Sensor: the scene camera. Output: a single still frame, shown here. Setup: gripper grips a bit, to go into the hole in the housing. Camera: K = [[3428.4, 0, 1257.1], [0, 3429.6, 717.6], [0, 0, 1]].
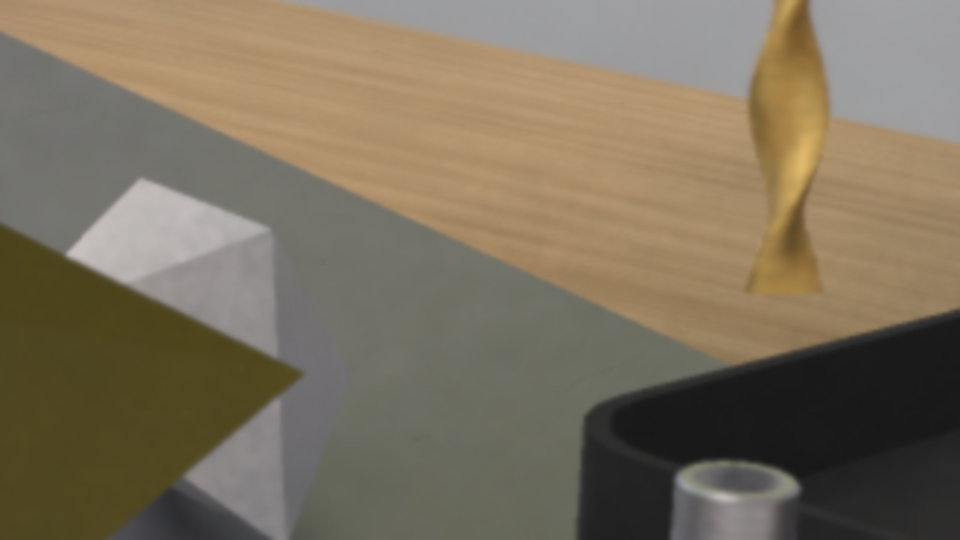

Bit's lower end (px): (783, 291)
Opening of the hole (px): (738, 479)
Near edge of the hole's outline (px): (737, 492)
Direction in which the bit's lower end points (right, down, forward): [-0.07, 0.95, 0.31]
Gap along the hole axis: 19 mm
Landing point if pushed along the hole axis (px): (767, 483)
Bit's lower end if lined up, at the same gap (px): (754, 286)
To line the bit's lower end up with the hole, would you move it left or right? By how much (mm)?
Left, 3 mm
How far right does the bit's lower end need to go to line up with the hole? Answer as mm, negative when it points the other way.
-3
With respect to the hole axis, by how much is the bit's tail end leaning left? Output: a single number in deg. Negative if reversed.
3
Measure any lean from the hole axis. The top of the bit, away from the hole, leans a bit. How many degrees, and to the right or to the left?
3° to the left
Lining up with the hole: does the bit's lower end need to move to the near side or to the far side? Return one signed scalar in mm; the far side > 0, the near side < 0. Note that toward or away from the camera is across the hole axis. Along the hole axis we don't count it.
1
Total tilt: 4°
